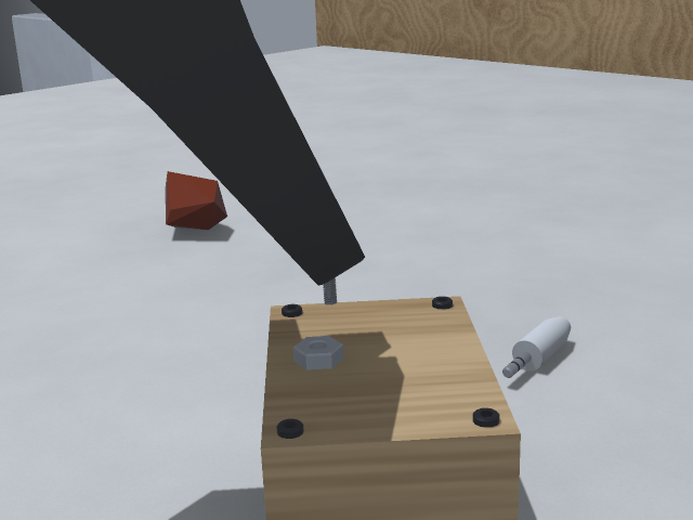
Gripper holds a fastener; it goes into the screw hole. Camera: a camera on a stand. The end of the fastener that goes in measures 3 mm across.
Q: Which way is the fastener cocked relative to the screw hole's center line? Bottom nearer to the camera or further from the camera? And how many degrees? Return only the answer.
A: 6° nearer

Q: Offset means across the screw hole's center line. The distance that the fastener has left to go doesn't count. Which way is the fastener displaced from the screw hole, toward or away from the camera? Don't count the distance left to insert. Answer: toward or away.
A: away

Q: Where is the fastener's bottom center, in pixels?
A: [330, 303]

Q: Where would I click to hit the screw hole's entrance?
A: [318, 344]

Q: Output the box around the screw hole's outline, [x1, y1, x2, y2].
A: [308, 340, 327, 348]

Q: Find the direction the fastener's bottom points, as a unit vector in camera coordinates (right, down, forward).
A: [0.06, 0.97, 0.24]

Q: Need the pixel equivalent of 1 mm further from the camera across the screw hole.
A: 1.9

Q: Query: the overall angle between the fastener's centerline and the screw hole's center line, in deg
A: 6
